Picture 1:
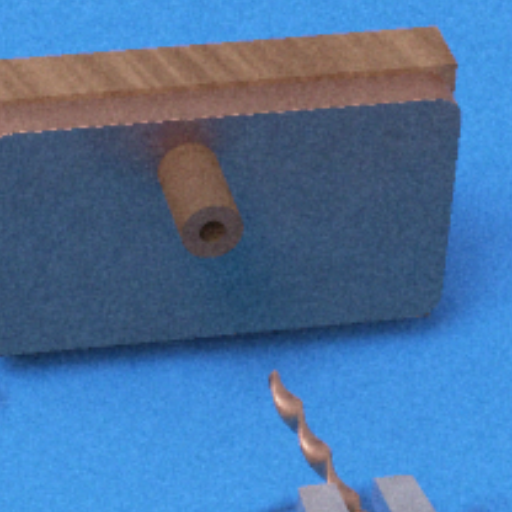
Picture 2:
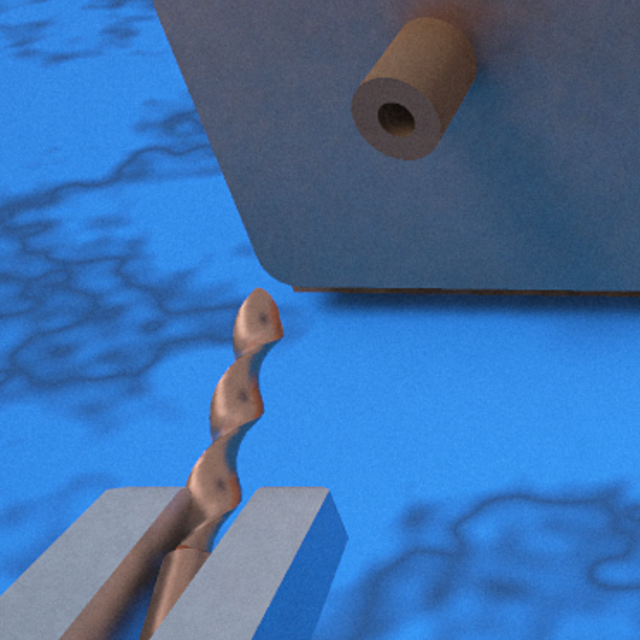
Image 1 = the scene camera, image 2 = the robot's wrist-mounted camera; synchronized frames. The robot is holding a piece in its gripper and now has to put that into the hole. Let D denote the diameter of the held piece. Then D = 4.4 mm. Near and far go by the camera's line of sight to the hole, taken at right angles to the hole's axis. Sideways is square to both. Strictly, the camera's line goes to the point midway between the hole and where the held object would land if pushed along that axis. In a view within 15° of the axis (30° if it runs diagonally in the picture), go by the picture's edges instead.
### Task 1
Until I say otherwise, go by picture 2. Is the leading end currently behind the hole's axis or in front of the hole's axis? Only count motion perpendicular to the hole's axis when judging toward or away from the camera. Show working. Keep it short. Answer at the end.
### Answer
Picture 2: leading end at (266,305), hole at (396,120)
Picture 1: leading end at (273,380), hole at (212,231)
Let g be the gap along the axis, d the offset away from picture 2's camera, and s the offset to the right in picture 2
s ≈ -0.7 mm
In picture 2 it looks 22.6 mm out along the axis: 0.53 g + 0.85 d = 22.6
In picture 1 it looks 0.4 mm across the axis (right is positive): -0.88 d + 0.47 s = 0.4
Solving: g = 44.0 mm, d = -0.8 mm
So: In front
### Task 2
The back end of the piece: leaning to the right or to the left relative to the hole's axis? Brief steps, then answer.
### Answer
Leading end at (266,305)
30 mm back along its center line: (203,532)
If it were straight, that would be at (127,514)
The difference has a component of 73.4 px to the right
At about 13.85 px/mm, that's 73.4 / 13.85 = 5.3 mm
Its back end leans asin(5.3 / 30) = 10° that way, so its leading end points to the left
So: Right
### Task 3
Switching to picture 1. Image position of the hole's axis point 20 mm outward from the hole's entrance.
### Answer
(239,299)
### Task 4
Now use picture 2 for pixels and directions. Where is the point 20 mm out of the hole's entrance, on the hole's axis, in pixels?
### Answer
(346,197)
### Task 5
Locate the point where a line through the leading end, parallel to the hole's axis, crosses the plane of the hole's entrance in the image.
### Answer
(394,111)
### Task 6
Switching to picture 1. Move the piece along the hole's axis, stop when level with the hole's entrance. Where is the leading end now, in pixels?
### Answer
(212,226)
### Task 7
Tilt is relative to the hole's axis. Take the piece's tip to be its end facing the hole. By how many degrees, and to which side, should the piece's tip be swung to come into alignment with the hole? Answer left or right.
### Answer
7 degrees, right
